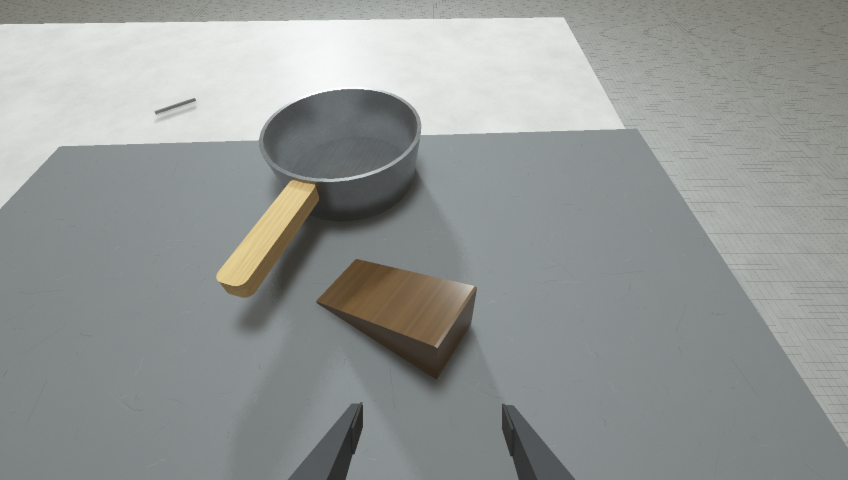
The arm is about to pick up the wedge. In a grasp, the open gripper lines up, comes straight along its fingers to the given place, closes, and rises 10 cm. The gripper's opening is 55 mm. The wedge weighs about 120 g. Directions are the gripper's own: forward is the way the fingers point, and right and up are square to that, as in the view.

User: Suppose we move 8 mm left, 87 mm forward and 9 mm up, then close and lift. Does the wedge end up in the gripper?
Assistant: No.
